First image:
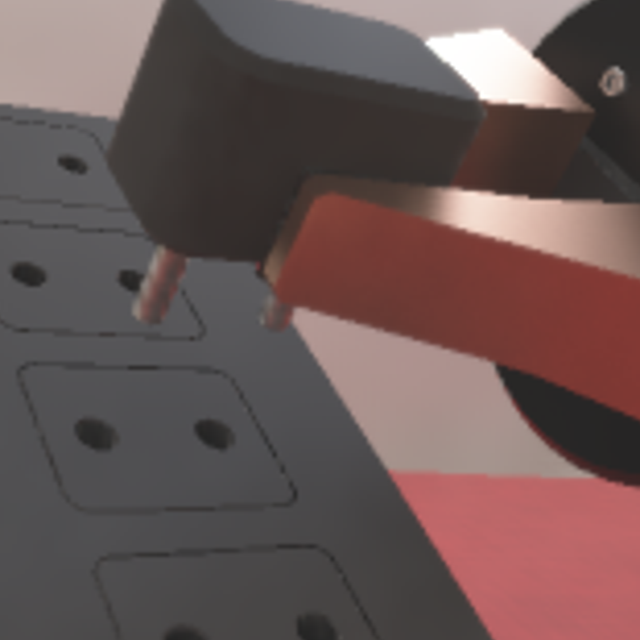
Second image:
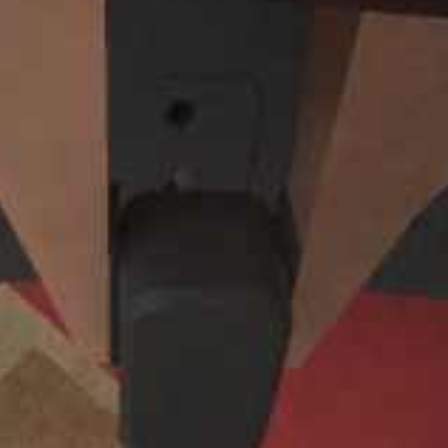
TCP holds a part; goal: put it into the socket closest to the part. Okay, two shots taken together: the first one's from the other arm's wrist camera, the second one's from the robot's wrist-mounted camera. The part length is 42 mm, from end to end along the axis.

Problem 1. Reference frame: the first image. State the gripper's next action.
It's lined up and straight, so slide it straight in.
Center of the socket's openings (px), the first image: (157, 434)
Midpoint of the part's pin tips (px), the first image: (210, 320)
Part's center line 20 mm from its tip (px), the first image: (268, 194)
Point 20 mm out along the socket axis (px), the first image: (207, 324)
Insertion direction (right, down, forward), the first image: [-0.33, 0.79, 0.52]
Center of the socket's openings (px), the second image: (179, 155)
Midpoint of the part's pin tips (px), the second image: (185, 218)
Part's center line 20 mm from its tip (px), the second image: (191, 293)
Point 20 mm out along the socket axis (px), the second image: (185, 216)
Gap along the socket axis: 2.07 cm
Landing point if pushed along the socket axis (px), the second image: (179, 155)
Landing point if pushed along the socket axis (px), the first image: (158, 433)
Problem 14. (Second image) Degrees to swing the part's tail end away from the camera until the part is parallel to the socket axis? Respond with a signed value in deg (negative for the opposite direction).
0.1
